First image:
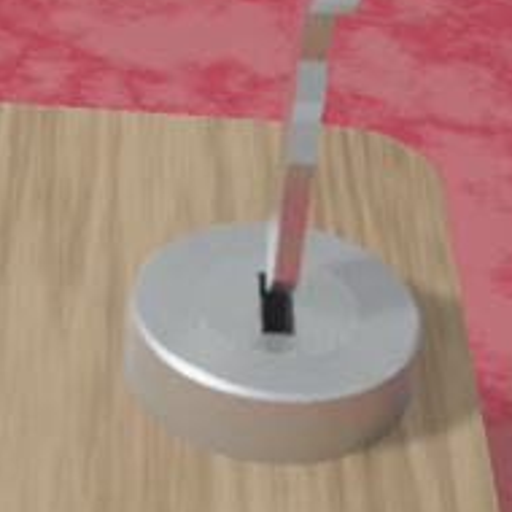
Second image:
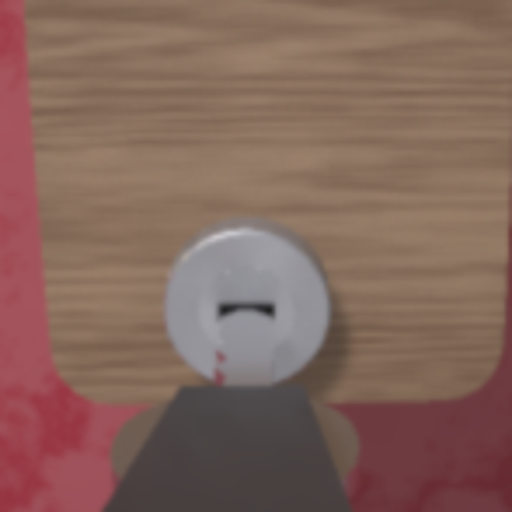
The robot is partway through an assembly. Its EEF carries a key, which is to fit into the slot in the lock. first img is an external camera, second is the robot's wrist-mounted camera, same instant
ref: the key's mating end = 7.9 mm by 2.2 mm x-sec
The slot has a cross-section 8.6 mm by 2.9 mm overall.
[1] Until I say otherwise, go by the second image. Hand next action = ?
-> It's lined up and straight, so slide it straight in.
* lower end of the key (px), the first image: (280, 283)
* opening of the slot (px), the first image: (276, 303)
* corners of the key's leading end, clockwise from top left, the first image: (266, 274), (292, 275), (293, 292), (267, 290)
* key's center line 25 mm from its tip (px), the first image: (314, 28)
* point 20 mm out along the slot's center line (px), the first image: (303, 104)
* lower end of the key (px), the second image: (246, 318)
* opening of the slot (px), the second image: (246, 312)
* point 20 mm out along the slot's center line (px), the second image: (242, 366)
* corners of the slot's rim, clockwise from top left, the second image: (217, 303), (275, 302), (275, 321), (217, 321)
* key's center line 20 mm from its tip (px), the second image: (241, 373)
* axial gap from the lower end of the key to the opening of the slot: 2.2 mm
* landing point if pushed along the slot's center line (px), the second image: (246, 312)
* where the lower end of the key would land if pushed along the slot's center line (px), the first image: (277, 303)
